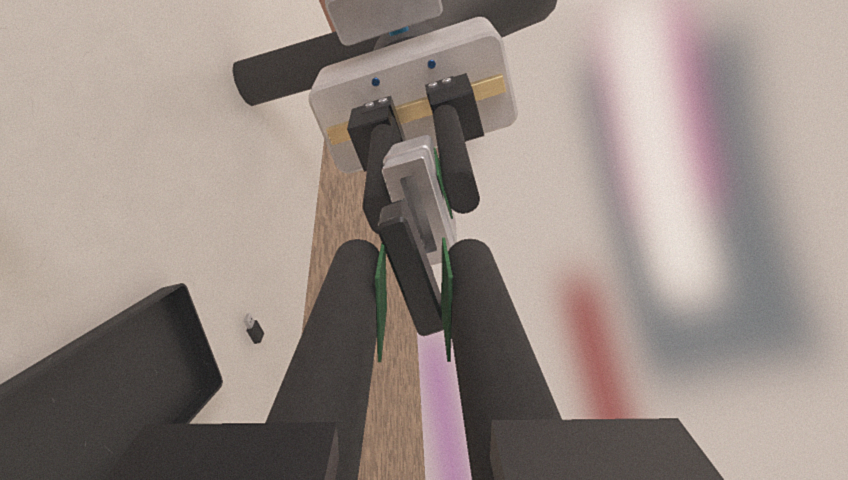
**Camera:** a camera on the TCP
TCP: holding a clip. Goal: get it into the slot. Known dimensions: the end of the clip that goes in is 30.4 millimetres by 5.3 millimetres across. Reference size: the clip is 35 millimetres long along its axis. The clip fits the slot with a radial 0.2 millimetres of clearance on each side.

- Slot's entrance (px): (418, 215)
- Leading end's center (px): (412, 238)
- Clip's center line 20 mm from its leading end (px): (412, 260)
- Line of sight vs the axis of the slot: 16°
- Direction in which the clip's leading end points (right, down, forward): [-0.02, -0.32, 0.95]
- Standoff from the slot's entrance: 28.5 mm
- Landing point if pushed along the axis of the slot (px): (417, 215)
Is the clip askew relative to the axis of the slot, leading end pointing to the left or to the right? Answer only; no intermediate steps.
Left
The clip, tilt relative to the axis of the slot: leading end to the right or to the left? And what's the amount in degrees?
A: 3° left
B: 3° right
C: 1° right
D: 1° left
A
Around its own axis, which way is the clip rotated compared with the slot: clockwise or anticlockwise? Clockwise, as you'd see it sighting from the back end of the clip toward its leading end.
Anticlockwise
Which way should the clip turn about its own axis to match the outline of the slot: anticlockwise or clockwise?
Clockwise
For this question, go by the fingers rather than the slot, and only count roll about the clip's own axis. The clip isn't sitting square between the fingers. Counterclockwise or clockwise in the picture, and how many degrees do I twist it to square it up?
Clockwise, 19°
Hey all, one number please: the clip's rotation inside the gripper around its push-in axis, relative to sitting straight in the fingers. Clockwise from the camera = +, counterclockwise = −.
-19°
